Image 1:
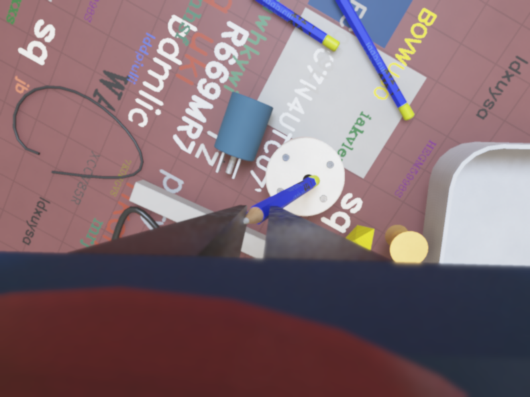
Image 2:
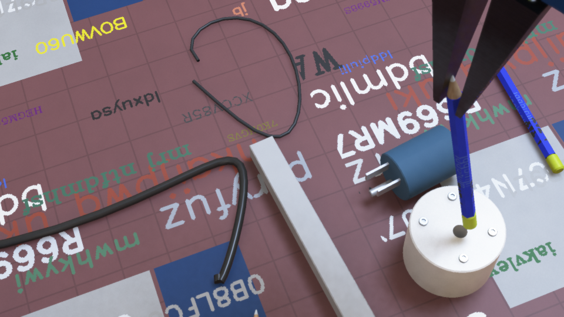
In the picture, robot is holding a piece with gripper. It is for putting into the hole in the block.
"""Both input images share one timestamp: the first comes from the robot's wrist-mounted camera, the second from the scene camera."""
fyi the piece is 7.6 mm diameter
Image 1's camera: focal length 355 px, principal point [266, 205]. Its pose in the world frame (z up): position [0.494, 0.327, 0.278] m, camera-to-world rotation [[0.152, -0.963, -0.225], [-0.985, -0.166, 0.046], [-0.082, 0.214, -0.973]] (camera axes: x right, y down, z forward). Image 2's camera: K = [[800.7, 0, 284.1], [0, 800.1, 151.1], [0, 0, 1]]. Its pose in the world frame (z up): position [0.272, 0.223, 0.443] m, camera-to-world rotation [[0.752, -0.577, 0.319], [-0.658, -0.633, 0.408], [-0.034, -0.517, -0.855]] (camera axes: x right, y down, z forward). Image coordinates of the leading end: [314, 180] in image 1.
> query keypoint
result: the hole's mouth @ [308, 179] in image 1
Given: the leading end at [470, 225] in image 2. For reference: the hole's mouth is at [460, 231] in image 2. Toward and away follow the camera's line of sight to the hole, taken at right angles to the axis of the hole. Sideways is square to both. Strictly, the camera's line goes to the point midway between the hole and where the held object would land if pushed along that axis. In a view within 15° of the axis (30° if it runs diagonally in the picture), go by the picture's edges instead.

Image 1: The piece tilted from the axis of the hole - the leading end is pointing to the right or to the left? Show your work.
Leading end at [314, 180]
50 mm back along its center line: [292, 193]
If it were straight, that would be at [319, 194]
The difference has a component of 26.7 px to the left
At about 1.96 px/mm, that's 26.7 / 1.96 = 13.6 mm
Its back end leans asin(13.6 / 50) = 16° that way, so its leading end points to the right
Final answer: Right

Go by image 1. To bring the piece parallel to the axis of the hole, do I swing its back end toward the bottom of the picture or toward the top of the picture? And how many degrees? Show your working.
Leading end at [314, 180]
50 mm back along its center line: [292, 193]
If it were straight, that would be at [319, 194]
The difference has a component of 0.5 px toward the top of the picture
At about 1.91 px/mm, that's 0.5 / 1.91 = 0.3 mm
Its back end leans asin(0.3 / 50) = 0° that way
Final answer: 0°
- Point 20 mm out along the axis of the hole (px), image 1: [309, 184]
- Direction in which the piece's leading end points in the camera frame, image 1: [0.35, -0.20, 0.92]
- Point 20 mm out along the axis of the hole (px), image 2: [465, 215]
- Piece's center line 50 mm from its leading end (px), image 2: [463, 166]
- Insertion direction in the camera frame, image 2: [0.03, 0.52, 0.86]
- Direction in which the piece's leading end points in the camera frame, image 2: [0.24, 0.65, 0.72]
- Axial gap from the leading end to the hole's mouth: 10.7 mm
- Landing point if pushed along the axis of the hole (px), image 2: [466, 233]
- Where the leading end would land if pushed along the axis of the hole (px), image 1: [313, 178]

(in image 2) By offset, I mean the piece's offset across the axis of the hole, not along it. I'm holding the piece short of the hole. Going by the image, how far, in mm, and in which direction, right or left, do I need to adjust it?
3.8 mm, left

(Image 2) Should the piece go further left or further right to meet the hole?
left
